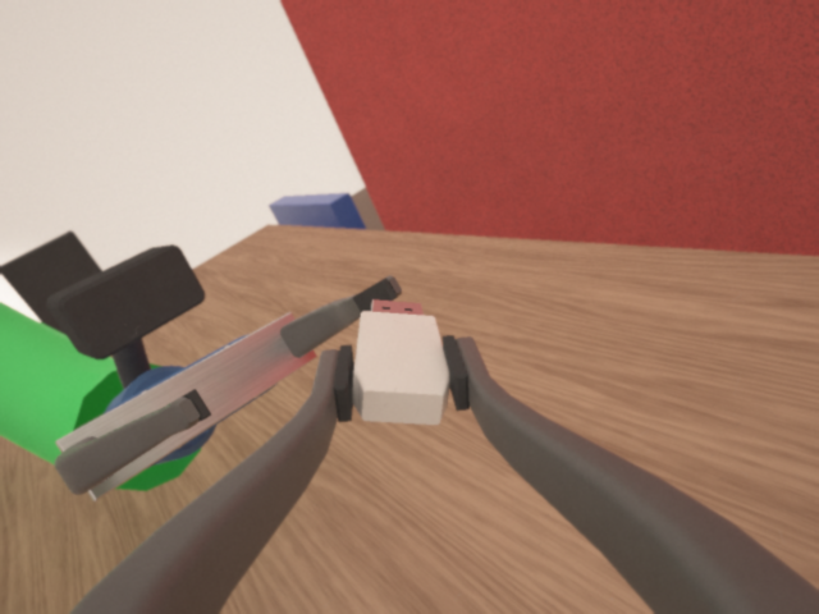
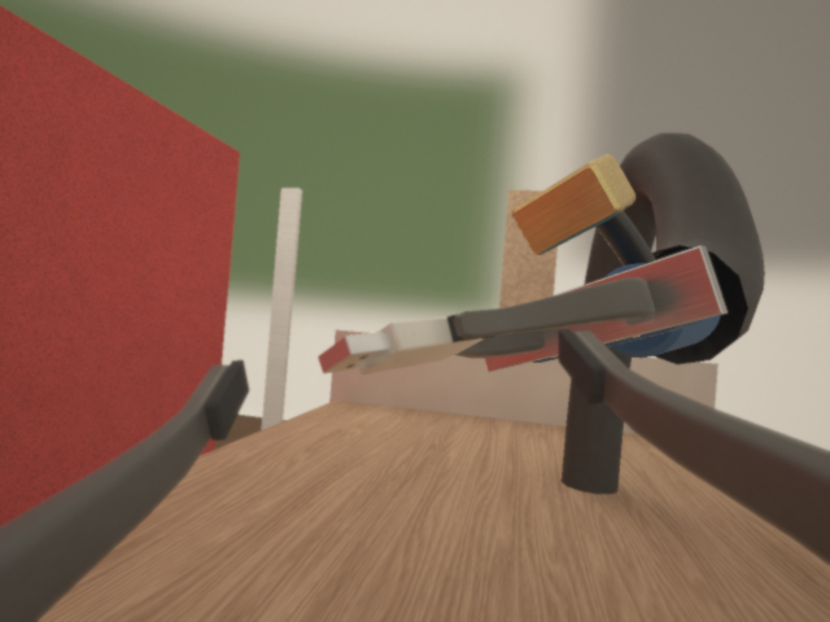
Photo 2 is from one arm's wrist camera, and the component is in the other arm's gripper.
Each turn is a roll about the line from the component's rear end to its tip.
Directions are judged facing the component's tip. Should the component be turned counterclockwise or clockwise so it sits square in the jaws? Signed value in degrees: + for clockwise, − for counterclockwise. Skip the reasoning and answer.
9.7
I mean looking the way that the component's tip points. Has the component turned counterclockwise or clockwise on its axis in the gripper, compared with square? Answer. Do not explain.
Clockwise
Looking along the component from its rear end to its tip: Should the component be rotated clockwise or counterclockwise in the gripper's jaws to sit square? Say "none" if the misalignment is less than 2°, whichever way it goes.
Counterclockwise
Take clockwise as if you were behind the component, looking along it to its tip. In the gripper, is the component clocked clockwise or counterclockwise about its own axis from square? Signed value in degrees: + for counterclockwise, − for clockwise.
-9.7
